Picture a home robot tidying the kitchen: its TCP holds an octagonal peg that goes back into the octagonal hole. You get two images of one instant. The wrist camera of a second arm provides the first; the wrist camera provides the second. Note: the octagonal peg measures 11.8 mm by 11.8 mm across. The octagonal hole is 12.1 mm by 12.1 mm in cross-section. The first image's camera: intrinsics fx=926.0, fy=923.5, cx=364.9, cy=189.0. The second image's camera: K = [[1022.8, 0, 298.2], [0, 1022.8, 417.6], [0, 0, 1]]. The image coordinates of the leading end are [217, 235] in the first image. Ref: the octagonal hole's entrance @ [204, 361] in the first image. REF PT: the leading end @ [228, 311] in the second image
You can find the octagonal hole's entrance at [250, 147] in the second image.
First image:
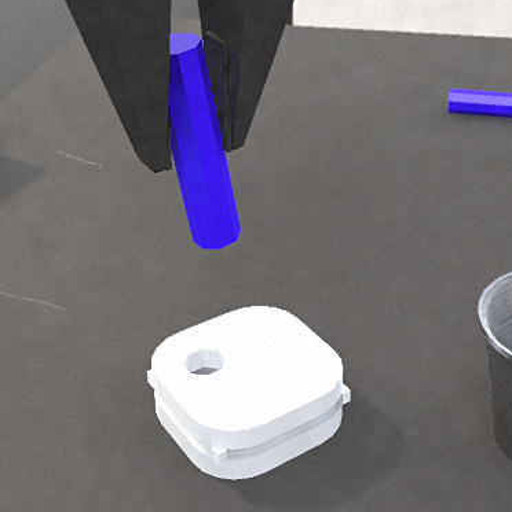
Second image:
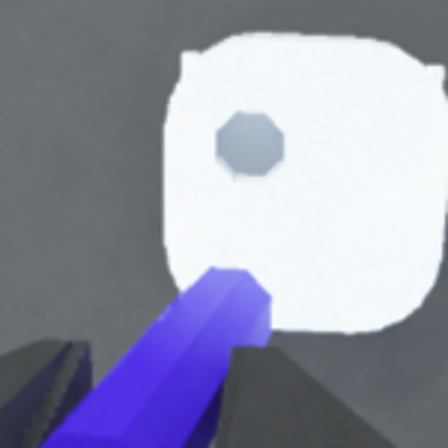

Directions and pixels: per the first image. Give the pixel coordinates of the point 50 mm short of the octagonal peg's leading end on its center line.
[178, 64]

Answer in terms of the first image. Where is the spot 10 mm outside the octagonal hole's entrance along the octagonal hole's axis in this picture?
[202, 335]

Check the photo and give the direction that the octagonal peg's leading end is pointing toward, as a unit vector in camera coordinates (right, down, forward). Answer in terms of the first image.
[0.09, 0.83, 0.54]

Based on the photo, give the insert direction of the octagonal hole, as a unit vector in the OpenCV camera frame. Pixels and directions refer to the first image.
[-0.03, 0.88, 0.48]

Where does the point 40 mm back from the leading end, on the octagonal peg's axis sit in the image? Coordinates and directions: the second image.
[144, 428]

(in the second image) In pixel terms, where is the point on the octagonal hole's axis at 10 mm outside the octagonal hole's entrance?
[247, 157]

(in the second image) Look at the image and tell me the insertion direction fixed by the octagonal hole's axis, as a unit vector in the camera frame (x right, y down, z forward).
[0.00, -0.40, 0.92]

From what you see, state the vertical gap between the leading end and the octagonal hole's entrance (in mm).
51.4 mm

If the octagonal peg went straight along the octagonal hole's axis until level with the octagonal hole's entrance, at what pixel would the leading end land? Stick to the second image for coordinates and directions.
[245, 223]

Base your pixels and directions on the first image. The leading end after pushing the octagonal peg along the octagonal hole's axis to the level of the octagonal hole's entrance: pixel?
[225, 385]

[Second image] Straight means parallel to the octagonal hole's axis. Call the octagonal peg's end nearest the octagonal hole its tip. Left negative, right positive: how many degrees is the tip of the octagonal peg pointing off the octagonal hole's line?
8°

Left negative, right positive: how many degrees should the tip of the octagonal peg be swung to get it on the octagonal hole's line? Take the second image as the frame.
-8°

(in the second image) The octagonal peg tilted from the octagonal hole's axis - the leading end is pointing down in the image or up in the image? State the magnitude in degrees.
Down, 1 degree

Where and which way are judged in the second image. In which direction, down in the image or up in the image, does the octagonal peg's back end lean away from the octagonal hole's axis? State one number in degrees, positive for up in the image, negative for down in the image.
1

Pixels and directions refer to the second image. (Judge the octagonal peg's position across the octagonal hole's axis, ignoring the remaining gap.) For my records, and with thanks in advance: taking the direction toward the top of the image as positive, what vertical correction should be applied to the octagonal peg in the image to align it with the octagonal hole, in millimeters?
+13.2 mm

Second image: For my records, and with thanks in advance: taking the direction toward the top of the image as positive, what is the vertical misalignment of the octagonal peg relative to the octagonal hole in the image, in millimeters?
-13.2 mm
